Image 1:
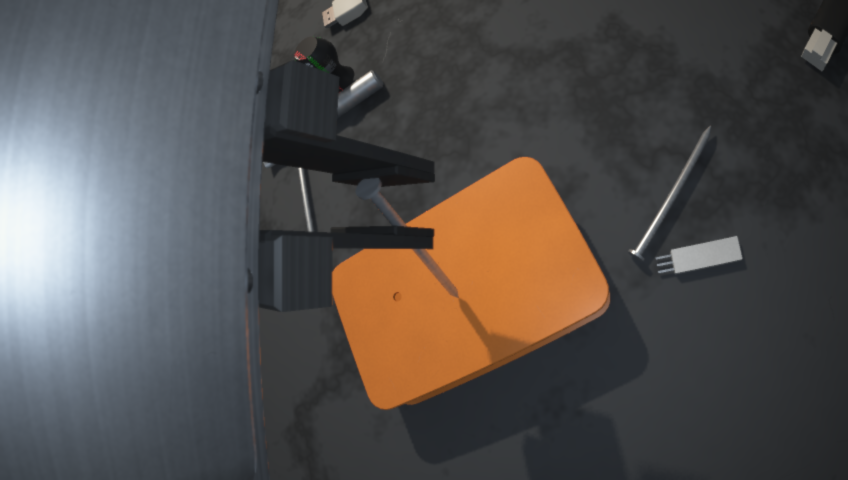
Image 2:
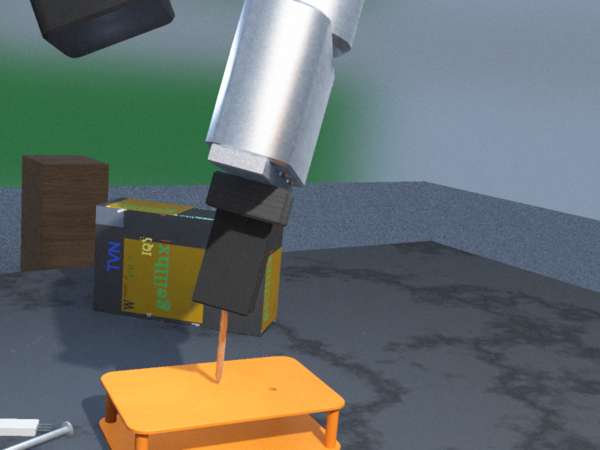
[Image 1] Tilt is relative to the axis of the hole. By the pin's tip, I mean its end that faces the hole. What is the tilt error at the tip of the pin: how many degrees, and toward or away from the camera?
8° toward the camera

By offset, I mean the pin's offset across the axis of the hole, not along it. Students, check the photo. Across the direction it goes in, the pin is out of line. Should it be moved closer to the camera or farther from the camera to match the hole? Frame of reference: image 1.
Farther

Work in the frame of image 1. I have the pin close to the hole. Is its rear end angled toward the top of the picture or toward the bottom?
Top

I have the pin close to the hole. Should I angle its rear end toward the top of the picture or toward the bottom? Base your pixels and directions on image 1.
Bottom

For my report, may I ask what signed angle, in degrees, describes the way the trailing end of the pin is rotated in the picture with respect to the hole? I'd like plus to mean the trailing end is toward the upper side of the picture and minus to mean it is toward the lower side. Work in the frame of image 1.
+19°
